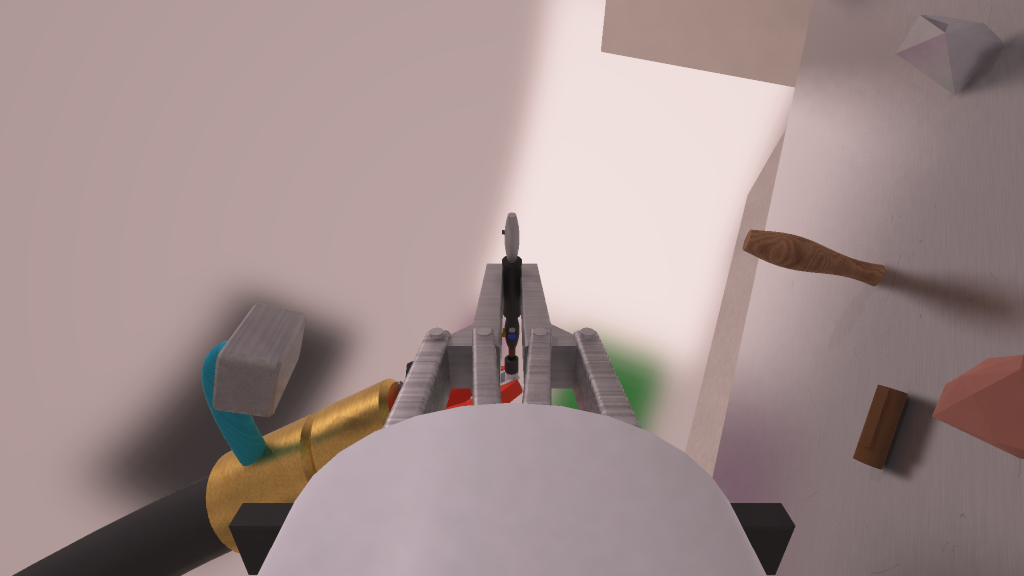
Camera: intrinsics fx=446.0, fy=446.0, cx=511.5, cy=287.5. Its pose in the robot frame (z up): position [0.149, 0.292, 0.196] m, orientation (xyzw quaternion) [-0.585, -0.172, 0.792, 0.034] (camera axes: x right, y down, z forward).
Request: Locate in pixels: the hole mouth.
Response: (511, 358)
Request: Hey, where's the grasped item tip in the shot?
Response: (511, 356)
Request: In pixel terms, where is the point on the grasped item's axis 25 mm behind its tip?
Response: (511, 322)
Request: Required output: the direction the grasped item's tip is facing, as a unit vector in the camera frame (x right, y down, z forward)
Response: [0.00, 0.75, 0.66]
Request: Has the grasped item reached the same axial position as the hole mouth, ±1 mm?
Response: Yes
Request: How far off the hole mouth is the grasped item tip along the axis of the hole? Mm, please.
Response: 0 mm
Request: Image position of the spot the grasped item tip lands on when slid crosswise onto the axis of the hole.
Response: (511, 357)
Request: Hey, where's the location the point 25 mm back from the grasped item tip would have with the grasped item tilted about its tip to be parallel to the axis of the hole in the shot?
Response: (512, 316)
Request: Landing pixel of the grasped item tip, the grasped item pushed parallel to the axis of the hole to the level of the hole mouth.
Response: (511, 356)
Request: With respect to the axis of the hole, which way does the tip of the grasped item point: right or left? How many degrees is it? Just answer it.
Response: 0.1 deg right
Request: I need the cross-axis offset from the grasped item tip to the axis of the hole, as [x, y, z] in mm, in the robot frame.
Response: [1.2, -0.4, -0.3]
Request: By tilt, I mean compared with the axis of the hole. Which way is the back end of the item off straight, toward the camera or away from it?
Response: Toward the camera, by 11.4°.
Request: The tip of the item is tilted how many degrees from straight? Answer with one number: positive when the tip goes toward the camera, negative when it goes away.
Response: -11.4°
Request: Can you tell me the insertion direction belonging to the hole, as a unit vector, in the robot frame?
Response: [-0.35, -0.93, -0.14]
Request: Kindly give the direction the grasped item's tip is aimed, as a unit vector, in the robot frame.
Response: [-0.51, -0.86, -0.06]
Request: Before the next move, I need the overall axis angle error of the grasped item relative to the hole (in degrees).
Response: 11.4
